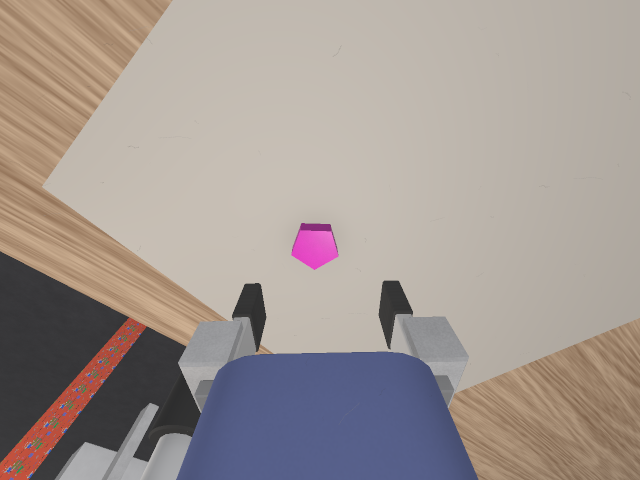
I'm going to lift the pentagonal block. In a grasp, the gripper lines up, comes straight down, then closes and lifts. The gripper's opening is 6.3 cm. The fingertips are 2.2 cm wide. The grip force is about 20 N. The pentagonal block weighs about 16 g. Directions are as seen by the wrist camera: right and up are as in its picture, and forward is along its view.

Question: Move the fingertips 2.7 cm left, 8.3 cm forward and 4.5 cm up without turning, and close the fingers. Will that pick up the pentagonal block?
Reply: No.

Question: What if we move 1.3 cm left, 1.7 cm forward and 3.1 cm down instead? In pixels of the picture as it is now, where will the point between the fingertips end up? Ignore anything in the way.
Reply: (301, 344)

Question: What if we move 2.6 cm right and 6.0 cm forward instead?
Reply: (354, 281)

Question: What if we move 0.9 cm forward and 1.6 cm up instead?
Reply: (321, 269)

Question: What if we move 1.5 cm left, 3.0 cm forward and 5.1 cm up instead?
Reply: (299, 212)

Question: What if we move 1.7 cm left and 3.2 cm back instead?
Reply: (282, 318)

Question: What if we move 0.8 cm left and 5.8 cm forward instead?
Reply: (310, 281)

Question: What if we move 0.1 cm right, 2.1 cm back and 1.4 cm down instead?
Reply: (325, 340)

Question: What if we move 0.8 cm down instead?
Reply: (322, 314)
